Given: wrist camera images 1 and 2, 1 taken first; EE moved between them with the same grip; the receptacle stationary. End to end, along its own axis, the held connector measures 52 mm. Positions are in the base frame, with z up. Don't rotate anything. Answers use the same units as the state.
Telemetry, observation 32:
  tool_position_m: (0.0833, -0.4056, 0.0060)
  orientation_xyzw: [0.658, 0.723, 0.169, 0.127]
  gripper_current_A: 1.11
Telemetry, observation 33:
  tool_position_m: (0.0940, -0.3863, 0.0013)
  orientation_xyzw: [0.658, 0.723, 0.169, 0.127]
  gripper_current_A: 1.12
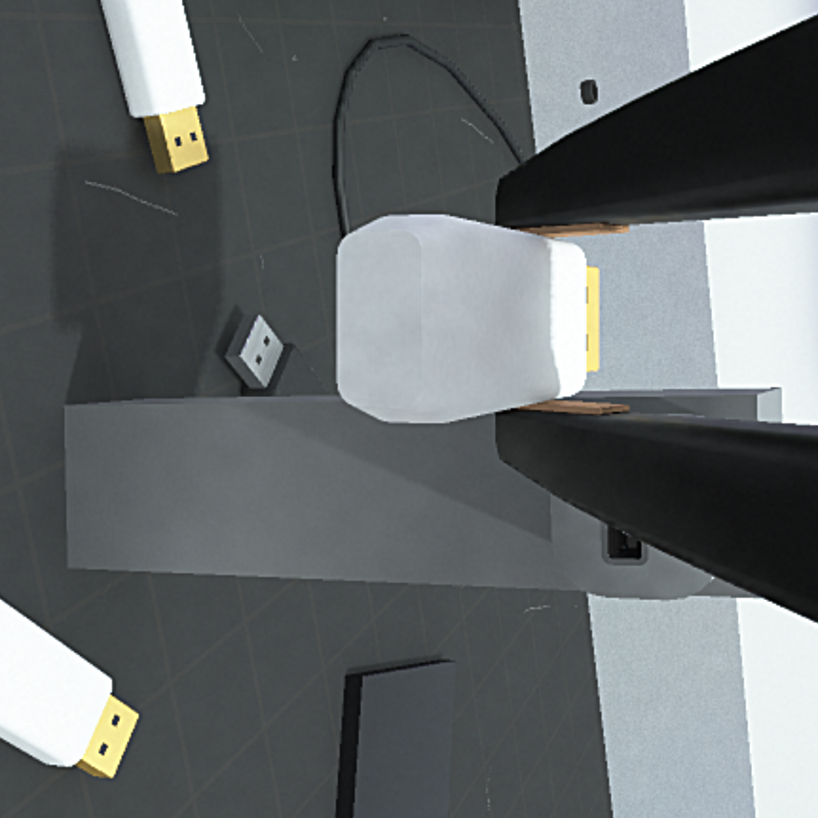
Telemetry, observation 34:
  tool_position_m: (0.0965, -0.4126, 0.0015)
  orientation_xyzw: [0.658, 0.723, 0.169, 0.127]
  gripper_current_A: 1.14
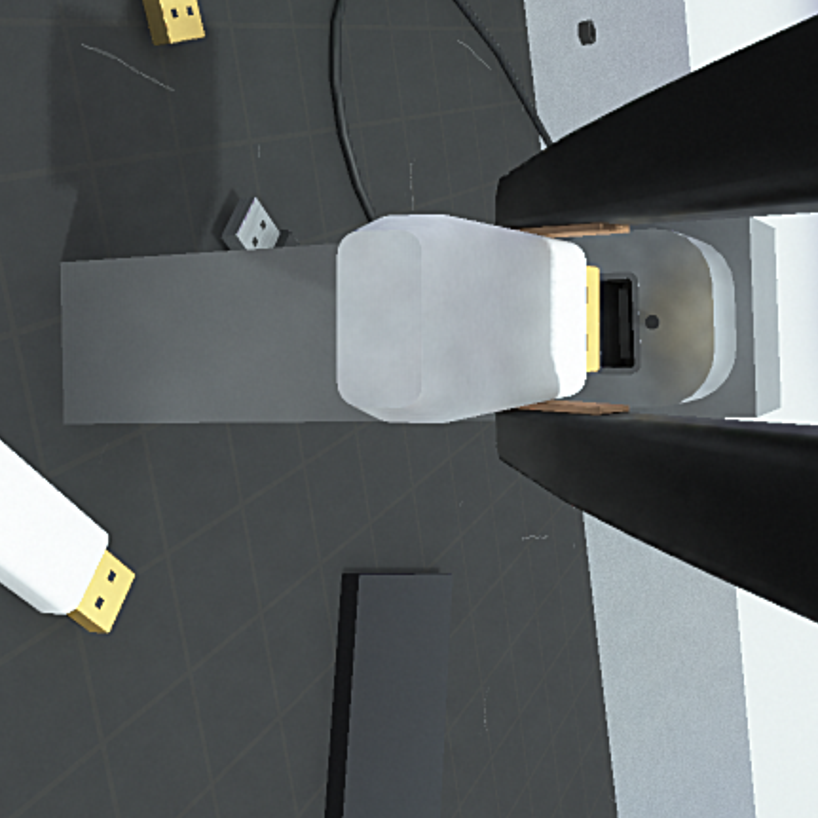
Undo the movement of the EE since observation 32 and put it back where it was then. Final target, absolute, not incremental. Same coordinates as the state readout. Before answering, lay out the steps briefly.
Now at (0.0965, -0.4126, 0.0015)
Move by (-0.0132, 0.0070, 0.0045)
x: 0.0965 - 0.0132 = 0.0833
y: -0.4126 + 0.0070 = -0.4056
z: 0.0015 + 0.0045 = 0.0060
Answer: (0.0833, -0.4056, 0.0060)
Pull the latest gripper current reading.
1.14 A
